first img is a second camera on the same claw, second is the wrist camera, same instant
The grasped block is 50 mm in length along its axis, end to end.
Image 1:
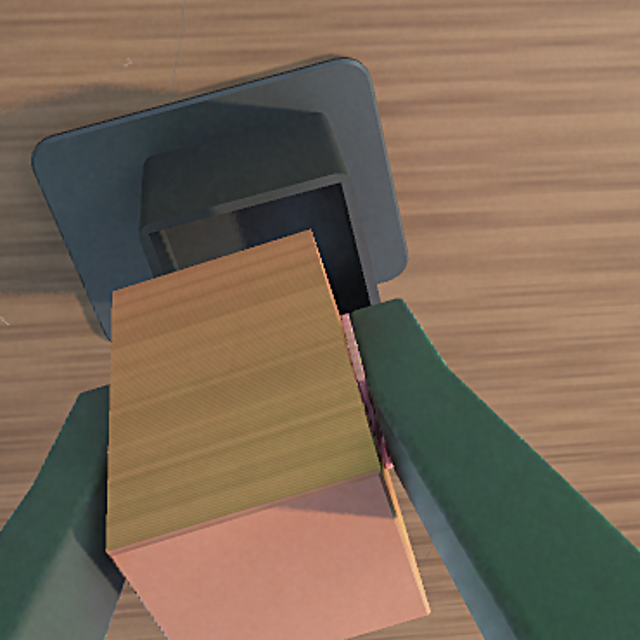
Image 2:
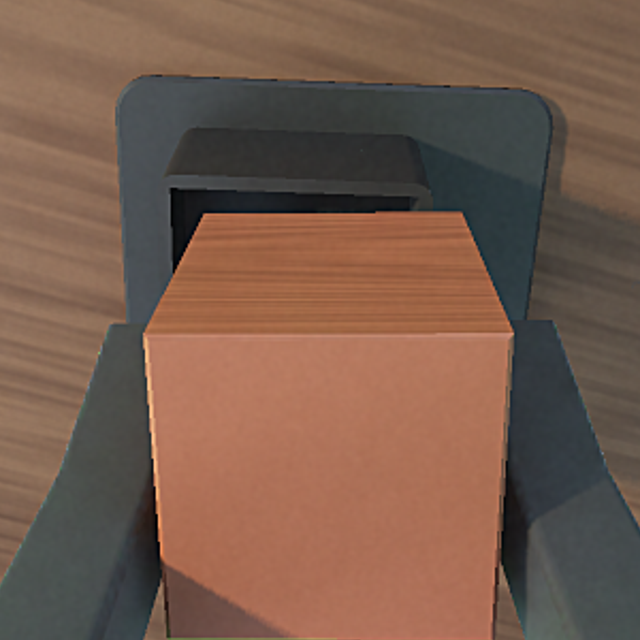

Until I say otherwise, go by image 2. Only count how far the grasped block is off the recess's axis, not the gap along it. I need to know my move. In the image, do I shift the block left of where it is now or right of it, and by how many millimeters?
Left of it, 6.5 mm

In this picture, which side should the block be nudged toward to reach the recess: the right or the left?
It should be nudged toward the left.

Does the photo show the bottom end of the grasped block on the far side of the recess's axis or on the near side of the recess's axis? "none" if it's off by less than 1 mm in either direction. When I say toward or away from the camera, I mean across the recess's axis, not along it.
none

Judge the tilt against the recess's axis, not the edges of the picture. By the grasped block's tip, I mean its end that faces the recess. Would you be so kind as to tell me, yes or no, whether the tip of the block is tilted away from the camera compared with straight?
Yes

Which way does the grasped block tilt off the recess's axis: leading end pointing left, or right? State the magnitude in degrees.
right, 1°

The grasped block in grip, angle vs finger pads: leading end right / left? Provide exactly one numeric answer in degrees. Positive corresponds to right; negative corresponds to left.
+1

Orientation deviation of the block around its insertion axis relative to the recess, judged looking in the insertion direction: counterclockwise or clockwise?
counterclockwise

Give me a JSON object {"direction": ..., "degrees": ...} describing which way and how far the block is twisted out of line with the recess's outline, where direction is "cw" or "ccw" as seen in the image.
{"direction": "ccw", "degrees": 3}
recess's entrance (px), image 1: (268, 285)
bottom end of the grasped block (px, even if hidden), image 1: (241, 328)
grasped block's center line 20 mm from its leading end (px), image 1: (254, 414)
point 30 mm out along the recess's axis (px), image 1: (287, 395)
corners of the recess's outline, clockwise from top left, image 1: (148, 233), (341, 182), (377, 331), (203, 377)
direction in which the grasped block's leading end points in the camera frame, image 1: [-0.13, -0.51, 0.85]
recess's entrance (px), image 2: (292, 306)
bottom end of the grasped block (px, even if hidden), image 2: (333, 332)
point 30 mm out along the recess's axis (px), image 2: (284, 400)
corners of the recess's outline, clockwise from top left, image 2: (169, 187), (419, 197), (402, 412), (176, 404)
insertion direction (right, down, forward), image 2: [0.01, -0.45, 0.89]
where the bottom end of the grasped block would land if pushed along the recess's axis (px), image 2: (333, 304)
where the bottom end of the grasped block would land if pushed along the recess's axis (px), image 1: (237, 295)

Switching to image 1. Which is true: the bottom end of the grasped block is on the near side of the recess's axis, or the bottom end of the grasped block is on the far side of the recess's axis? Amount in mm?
far side, 1.4 mm

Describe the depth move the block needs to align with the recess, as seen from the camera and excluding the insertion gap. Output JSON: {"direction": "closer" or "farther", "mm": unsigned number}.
{"direction": "closer", "mm": 1.4}
